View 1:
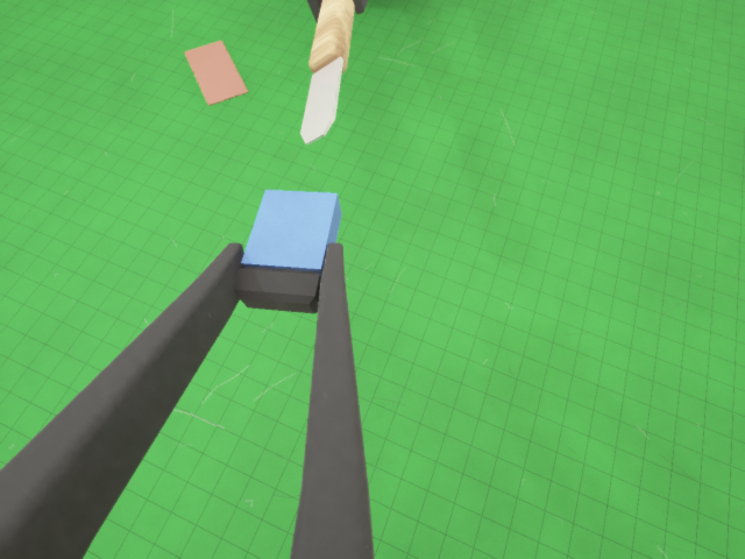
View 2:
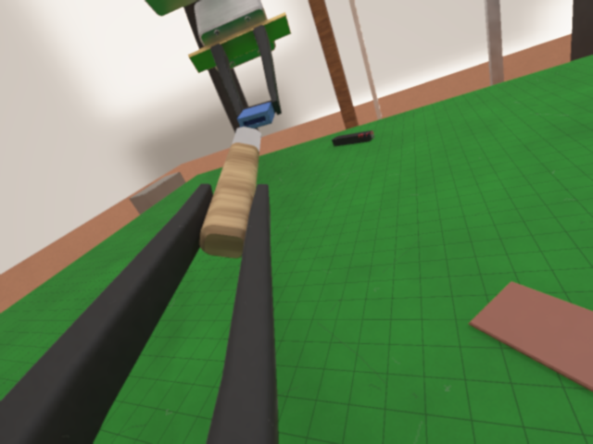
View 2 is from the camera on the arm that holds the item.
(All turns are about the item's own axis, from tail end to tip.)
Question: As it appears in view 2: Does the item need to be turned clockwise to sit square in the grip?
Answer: No
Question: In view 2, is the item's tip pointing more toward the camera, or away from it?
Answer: Away
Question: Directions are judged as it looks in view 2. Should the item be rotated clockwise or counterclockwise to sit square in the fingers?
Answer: Counterclockwise
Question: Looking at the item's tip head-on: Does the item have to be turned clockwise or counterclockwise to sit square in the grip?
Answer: Clockwise
